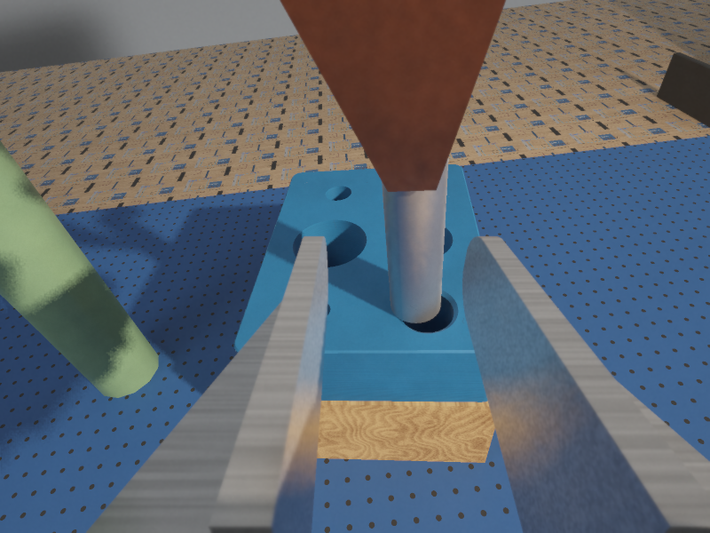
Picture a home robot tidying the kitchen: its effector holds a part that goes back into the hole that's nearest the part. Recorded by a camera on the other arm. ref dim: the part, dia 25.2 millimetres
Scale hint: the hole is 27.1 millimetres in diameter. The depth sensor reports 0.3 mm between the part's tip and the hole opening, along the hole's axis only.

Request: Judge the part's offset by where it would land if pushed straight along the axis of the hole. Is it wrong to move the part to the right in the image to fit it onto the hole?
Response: No
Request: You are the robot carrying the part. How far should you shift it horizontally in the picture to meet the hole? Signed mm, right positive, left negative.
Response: +5.5 mm
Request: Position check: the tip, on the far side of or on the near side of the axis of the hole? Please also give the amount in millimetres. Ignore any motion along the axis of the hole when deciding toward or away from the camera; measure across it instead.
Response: 2.9 mm to the far side
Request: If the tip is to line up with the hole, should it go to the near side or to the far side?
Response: near side
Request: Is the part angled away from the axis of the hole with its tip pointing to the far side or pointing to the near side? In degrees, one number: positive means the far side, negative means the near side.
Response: 0
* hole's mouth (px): (426, 308)
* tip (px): (415, 303)
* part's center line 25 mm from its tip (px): (415, 267)
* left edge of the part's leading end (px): (390, 303)
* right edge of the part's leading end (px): (440, 304)
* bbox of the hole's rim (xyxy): [399, 289, 454, 329]
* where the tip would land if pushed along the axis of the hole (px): (415, 304)
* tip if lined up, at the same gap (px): (426, 308)
